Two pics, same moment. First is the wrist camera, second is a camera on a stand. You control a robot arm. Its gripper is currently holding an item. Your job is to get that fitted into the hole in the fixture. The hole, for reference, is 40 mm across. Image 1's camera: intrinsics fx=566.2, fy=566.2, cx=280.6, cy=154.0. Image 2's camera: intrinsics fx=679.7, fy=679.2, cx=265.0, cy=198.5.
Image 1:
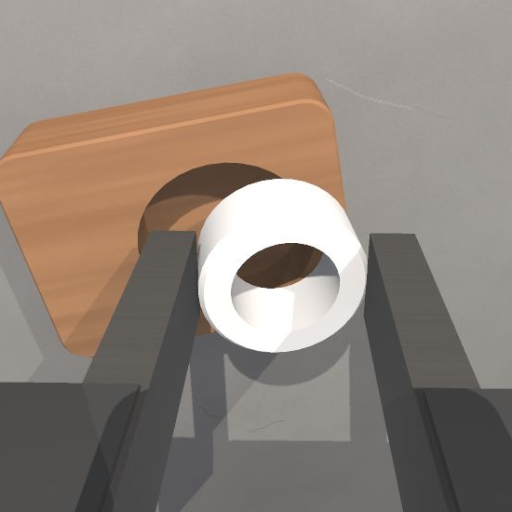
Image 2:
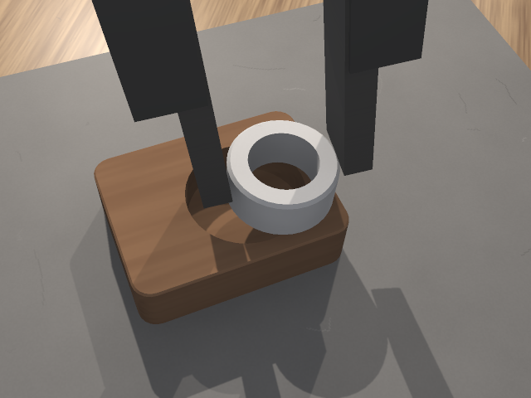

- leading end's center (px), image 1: (276, 248)
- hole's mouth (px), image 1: (227, 242)
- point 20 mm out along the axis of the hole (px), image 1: (229, 299)
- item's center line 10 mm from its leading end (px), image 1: (282, 274)
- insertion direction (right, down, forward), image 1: [-0.10, -0.42, 0.90]
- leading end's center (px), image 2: (279, 189)
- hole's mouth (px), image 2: (245, 191)
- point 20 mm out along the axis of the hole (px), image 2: (246, 153)
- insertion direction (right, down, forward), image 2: [-0.03, 0.58, 0.82]
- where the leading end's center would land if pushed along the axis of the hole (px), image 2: (279, 190)
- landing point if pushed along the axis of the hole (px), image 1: (275, 246)

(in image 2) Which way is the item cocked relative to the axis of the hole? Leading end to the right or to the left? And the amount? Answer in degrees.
left, 2 deg

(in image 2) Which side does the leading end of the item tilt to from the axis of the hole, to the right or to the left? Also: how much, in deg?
left, 2 deg

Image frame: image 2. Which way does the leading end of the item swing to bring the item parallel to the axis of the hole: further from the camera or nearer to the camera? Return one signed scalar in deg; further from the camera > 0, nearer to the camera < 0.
1

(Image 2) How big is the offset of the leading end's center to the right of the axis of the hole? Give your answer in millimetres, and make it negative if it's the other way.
11.1

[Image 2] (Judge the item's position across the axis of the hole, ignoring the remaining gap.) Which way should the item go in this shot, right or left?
It should go left.

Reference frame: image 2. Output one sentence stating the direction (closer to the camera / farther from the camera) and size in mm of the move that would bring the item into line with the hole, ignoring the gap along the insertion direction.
Move it 1.2 mm closer to the camera.

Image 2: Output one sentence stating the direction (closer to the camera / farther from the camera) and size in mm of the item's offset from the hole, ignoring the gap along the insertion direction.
The item is 1.2 mm farther from the camera.

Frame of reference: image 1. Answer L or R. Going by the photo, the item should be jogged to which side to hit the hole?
L

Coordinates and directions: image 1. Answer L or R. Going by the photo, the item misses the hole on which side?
R
